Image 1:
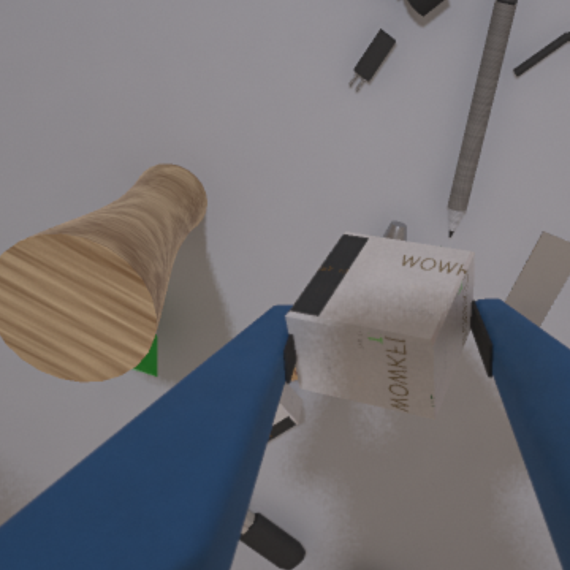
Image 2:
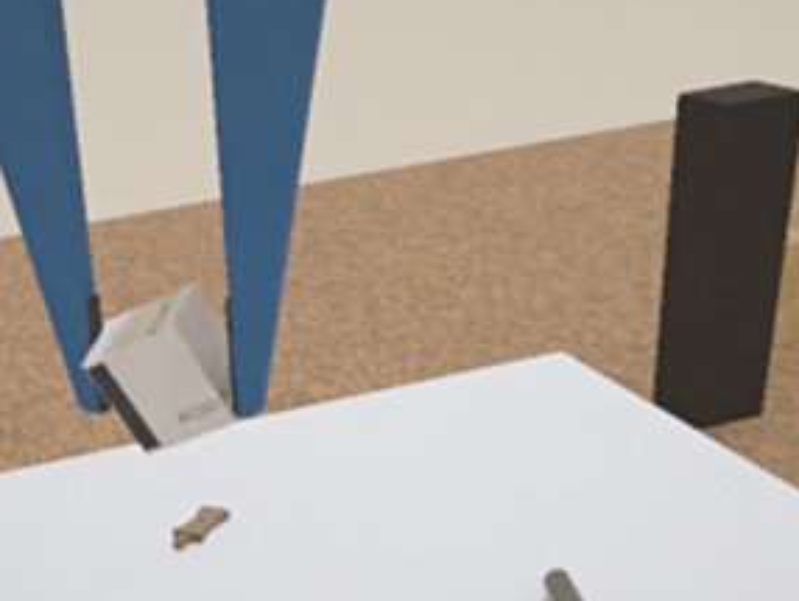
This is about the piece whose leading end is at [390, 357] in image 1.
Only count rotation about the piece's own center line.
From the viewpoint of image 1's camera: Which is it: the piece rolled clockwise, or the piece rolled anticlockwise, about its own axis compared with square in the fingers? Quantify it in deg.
Clockwise, 21°

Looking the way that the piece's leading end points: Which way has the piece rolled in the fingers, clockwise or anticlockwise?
Clockwise
